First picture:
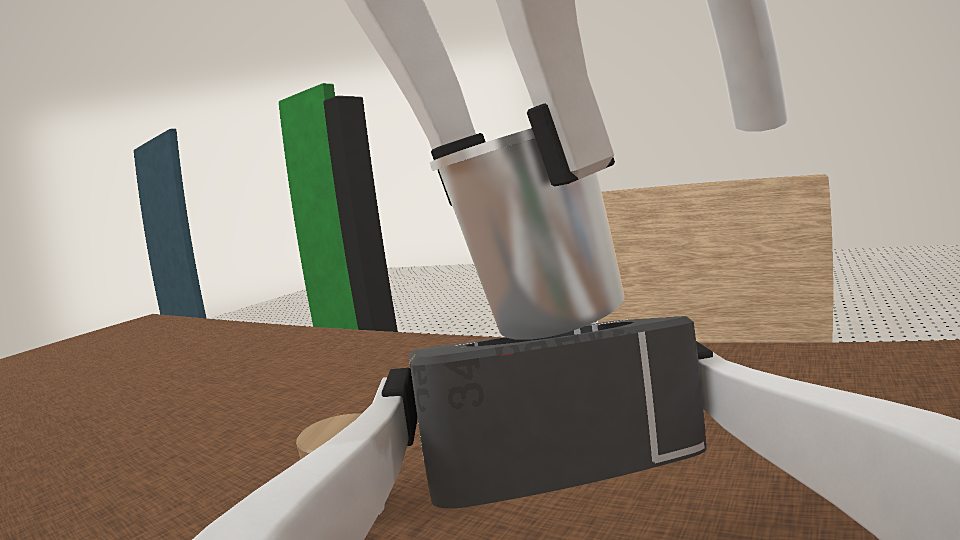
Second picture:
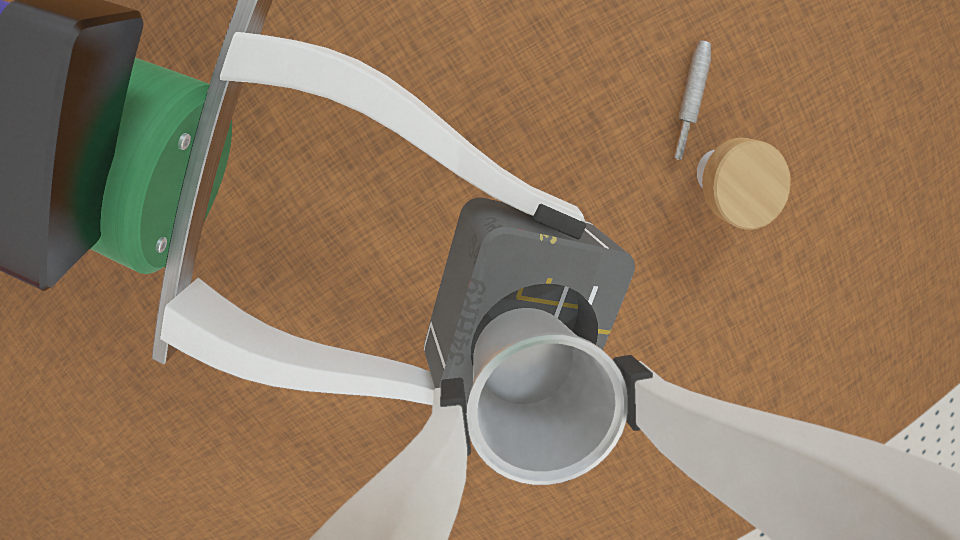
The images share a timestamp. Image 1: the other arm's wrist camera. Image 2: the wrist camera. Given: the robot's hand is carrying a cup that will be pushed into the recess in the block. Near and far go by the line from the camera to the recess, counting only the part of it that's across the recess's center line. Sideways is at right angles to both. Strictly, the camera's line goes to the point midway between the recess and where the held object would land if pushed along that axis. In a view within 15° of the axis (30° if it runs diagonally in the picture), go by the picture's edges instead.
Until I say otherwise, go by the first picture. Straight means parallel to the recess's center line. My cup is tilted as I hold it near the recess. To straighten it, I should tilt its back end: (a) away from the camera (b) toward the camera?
a
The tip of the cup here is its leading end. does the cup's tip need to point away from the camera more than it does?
no
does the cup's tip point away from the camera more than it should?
yes
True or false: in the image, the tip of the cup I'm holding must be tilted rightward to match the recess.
False
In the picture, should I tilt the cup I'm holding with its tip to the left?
Yes
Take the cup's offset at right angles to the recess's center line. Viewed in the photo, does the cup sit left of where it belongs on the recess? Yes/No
No
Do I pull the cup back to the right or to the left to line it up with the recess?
left
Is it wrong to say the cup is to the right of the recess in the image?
No
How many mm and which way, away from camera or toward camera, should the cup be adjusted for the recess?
4 mm away from the camera.
